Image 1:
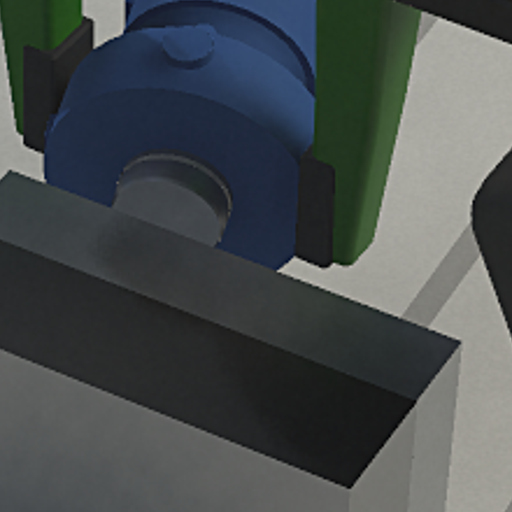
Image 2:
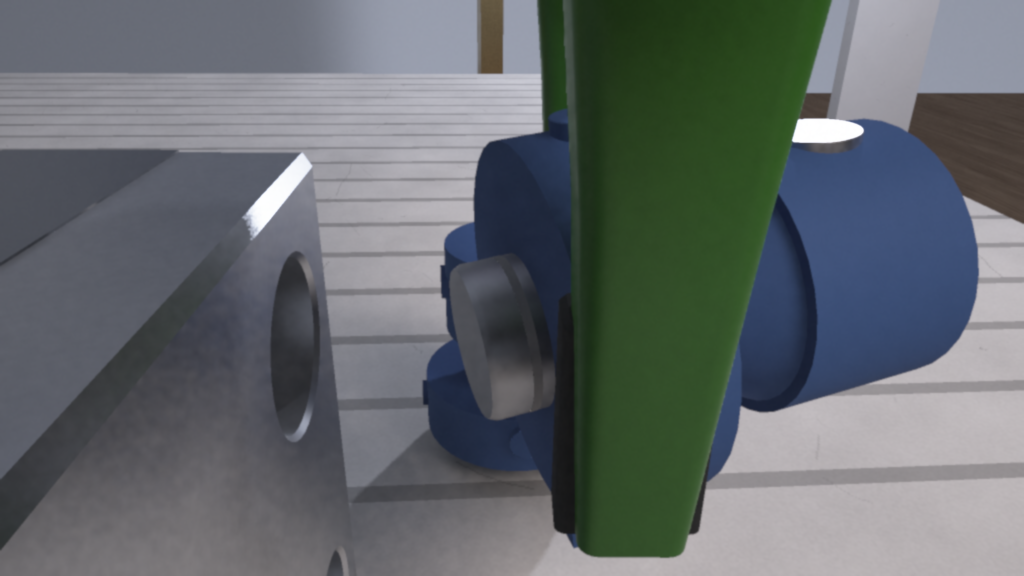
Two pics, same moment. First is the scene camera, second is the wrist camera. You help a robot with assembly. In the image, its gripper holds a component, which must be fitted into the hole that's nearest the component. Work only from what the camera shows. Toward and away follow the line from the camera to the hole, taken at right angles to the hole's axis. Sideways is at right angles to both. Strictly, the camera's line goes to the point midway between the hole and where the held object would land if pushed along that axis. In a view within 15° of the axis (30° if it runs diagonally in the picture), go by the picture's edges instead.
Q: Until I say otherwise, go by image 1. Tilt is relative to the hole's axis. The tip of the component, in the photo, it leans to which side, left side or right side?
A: right
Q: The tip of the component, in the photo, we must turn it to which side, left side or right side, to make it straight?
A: left
